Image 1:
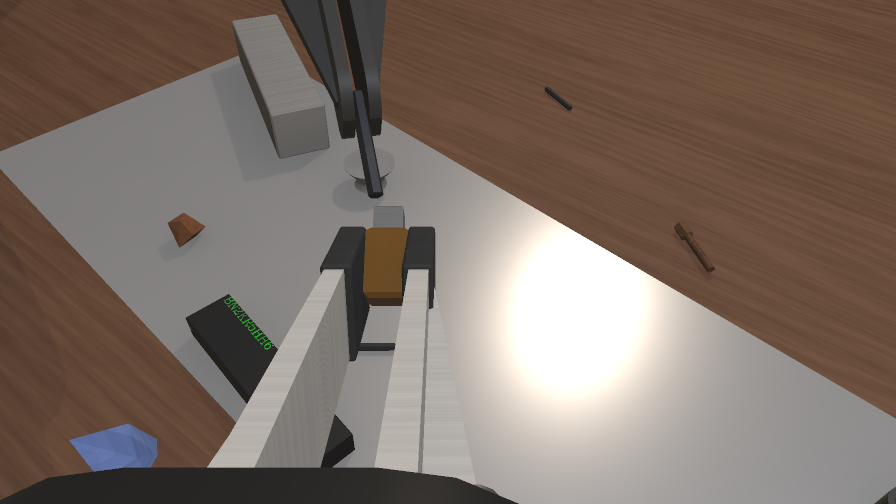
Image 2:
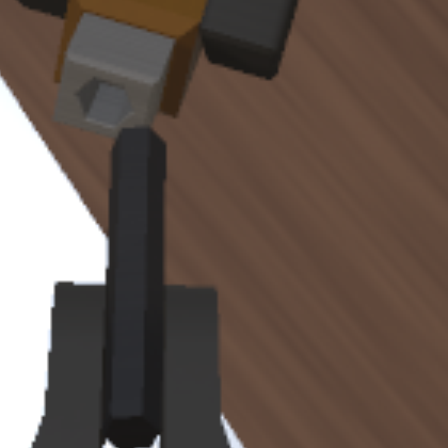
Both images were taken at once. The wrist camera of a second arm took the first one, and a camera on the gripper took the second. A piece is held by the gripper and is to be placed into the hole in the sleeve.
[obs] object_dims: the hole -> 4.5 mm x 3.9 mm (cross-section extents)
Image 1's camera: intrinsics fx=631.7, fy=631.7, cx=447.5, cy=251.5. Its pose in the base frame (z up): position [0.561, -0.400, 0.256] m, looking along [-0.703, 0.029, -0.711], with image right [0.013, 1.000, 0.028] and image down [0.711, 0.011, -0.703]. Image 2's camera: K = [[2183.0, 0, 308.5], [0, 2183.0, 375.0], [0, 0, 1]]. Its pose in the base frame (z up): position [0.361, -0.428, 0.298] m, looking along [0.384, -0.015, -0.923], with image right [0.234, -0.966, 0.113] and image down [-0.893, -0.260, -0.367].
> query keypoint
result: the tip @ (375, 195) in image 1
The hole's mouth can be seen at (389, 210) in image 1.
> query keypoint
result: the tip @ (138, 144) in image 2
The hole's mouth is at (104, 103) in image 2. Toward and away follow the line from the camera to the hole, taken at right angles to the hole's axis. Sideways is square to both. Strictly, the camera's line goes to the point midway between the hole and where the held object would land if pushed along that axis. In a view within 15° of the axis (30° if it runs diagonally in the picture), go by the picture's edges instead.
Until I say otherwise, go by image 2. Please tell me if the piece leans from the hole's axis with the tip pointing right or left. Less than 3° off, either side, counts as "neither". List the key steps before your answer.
Tip at (138, 144)
30 mm back along its center line: (131, 424)
If it were straight, that would be at (36, 410)
The difference has a component of 93.3 px right
At about 15.41 px/mm, that's 93.3 / 15.41 = 6.1 mm
Its rear end leans asin(6.1 / 30) = 12° that way, so its tip points left
So: Left
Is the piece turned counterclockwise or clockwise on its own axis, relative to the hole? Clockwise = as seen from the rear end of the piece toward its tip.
Counterclockwise
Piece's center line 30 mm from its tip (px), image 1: (357, 96)
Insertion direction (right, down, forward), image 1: [0.00, 0.94, -0.34]
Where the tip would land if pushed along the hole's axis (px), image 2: (150, 113)
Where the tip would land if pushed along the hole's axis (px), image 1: (375, 210)
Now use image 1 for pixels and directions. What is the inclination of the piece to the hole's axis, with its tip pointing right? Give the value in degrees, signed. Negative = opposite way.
12
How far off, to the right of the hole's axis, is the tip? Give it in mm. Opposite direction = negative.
-3.6
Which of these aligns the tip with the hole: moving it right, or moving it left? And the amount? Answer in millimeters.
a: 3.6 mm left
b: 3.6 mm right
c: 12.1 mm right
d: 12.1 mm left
b
